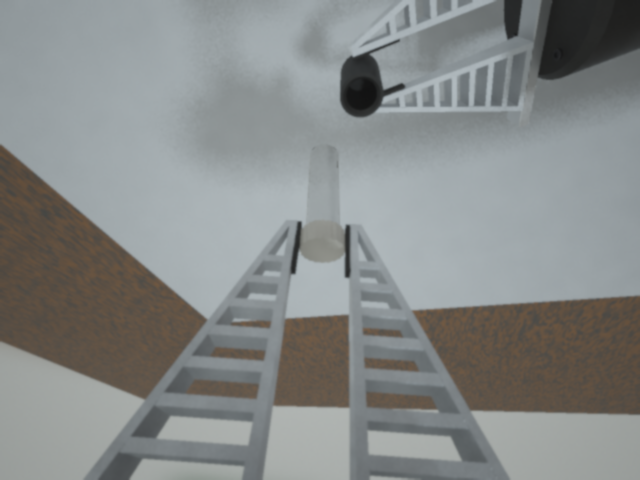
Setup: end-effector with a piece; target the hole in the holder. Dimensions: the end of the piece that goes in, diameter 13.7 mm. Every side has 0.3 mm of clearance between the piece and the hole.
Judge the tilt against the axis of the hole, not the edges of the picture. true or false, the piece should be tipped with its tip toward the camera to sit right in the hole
false
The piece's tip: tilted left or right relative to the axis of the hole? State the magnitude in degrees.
2° left
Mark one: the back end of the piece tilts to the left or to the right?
right
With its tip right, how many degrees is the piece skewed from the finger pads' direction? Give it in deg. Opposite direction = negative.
-2
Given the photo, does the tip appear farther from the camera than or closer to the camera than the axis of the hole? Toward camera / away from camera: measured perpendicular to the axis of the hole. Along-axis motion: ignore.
farther
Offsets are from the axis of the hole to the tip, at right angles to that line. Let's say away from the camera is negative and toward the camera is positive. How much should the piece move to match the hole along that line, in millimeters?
+20.3 mm
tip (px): (324, 155)
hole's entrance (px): (361, 96)
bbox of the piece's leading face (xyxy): [311, 144, 337, 165]
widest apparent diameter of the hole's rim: 33 px
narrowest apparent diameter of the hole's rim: 30 px
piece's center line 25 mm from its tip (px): (323, 192)
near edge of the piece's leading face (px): (323, 144)
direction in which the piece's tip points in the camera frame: [0.02, -0.81, 0.59]
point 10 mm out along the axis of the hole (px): (362, 106)
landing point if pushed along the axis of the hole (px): (325, 137)
